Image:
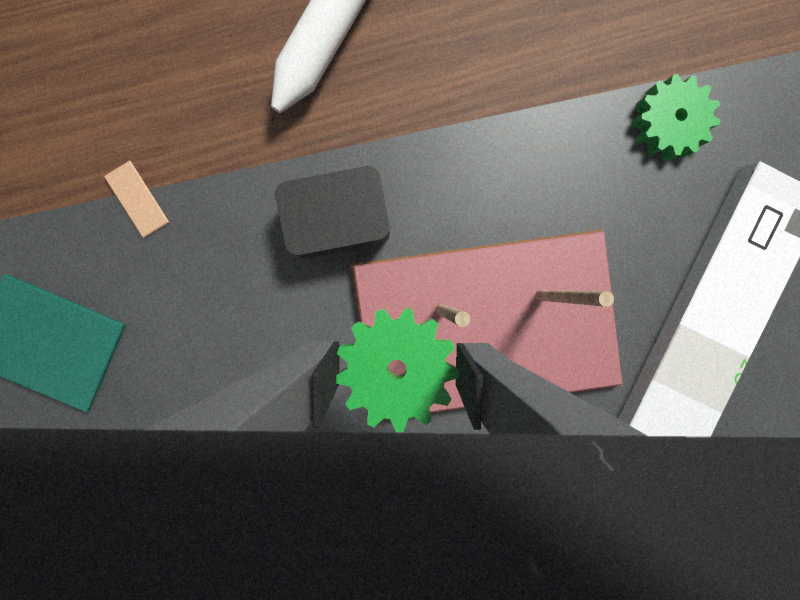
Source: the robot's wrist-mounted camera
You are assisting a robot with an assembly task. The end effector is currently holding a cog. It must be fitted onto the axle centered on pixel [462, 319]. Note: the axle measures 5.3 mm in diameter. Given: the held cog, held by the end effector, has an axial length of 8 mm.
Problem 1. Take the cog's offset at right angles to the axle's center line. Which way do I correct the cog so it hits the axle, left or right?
right
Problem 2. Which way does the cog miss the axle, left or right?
left
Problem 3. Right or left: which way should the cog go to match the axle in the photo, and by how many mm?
Right, 22.3 mm
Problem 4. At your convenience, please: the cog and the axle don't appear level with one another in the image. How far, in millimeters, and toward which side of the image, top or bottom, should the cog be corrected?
Toward the top, 15.6 mm
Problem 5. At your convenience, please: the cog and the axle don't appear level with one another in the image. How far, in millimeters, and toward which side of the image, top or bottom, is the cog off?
Toward the bottom, 15.6 mm
